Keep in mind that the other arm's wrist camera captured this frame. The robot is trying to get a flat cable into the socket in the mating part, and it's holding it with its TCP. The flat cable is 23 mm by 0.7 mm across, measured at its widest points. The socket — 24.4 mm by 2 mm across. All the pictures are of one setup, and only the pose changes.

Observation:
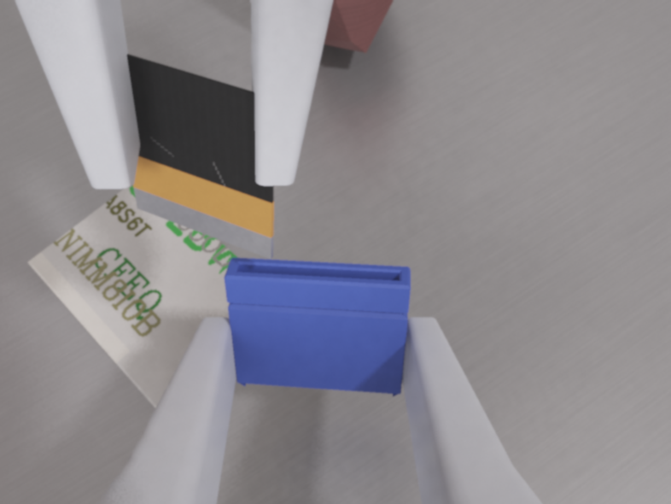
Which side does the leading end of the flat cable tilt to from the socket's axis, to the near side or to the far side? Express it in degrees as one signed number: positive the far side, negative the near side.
7
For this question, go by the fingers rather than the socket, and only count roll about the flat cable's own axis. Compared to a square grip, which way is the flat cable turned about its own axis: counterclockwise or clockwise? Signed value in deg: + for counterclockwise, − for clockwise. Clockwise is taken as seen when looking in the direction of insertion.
-32
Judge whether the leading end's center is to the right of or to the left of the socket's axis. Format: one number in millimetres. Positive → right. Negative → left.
-16
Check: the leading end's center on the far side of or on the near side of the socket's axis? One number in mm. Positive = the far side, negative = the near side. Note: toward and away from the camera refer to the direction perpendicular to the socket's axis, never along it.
4
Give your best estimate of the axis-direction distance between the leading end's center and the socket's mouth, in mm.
6 mm

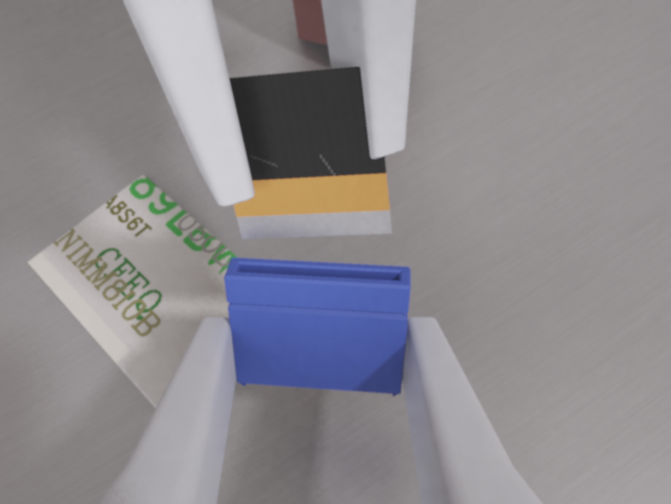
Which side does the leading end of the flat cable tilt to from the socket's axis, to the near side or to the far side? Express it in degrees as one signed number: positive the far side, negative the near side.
-1
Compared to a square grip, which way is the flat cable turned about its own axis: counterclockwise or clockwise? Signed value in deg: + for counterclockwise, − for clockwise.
-30
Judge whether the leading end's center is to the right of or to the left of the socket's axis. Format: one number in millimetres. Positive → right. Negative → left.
0
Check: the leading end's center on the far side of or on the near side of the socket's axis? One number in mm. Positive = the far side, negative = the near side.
4
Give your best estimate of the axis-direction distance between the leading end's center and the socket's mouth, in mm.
4 mm
